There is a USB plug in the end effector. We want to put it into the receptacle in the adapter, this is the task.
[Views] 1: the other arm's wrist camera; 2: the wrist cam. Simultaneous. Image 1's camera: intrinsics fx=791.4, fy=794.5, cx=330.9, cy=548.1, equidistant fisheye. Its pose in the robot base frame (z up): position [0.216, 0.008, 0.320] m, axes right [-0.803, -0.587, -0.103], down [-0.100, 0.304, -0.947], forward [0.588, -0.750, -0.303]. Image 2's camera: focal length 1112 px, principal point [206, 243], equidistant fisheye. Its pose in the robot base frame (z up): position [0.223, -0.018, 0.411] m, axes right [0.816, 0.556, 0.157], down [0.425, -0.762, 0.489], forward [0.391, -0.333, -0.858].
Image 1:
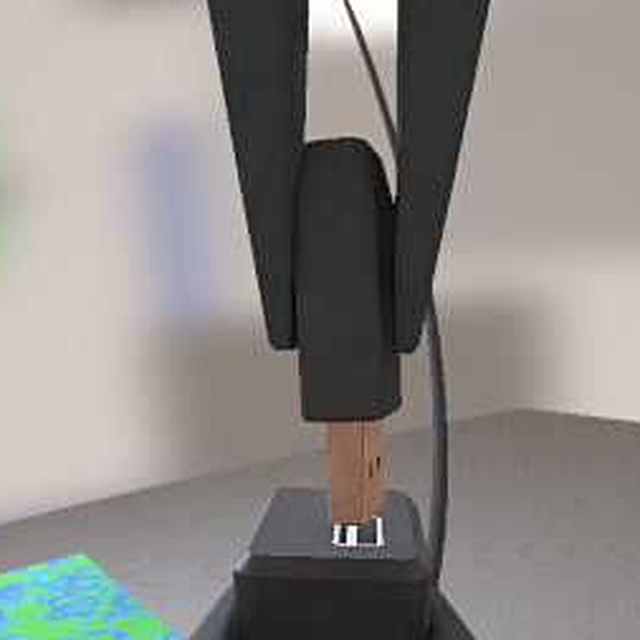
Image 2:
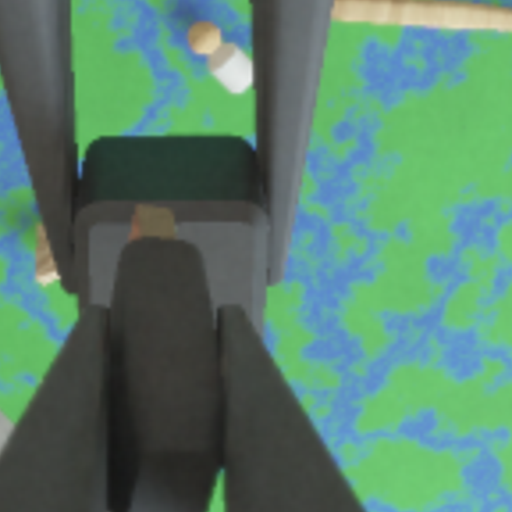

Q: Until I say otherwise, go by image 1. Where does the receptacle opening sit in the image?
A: [358, 530]

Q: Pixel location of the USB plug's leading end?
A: [358, 513]

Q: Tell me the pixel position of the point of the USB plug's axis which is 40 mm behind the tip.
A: [345, 179]

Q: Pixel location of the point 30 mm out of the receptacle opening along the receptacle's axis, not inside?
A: [363, 307]

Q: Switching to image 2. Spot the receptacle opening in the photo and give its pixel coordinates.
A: [147, 302]

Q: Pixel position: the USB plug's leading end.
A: [145, 248]

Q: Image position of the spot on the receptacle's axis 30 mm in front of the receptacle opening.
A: [145, 450]

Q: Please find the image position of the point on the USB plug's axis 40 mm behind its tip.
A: [167, 482]

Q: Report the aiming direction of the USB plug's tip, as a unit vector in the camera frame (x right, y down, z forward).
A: [-0.09, -0.54, 0.84]

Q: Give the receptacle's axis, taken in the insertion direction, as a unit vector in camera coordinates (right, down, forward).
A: [-0.04, -0.49, 0.87]

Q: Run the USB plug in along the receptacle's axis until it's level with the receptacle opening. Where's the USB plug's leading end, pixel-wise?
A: [146, 226]

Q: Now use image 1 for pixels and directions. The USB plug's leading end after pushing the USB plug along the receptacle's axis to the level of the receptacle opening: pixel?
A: [356, 557]

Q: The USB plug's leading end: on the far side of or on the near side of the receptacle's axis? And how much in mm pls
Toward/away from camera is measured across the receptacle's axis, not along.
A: Near side, 11.2 mm

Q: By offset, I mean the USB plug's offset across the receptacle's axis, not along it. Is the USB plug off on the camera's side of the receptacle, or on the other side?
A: the camera's side

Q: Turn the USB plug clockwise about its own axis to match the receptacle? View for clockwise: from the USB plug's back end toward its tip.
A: No

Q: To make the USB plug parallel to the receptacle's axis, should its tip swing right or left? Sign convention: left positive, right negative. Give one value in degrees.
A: 3

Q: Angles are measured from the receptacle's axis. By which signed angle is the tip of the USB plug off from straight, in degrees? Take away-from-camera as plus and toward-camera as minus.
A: -3°

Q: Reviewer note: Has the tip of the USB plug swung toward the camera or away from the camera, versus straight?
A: The tip has swung 3° toward the camera.

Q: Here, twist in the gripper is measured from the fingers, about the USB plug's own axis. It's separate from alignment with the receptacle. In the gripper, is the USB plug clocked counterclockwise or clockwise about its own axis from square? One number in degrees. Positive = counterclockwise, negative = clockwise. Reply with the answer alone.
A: -11

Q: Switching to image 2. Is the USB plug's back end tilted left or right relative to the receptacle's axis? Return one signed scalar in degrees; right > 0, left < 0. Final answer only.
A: 3

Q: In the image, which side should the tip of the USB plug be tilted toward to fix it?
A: Right

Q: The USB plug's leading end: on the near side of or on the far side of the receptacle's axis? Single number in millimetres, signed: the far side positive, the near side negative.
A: -11.2

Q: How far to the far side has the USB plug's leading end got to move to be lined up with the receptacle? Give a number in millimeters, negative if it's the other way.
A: 11.2
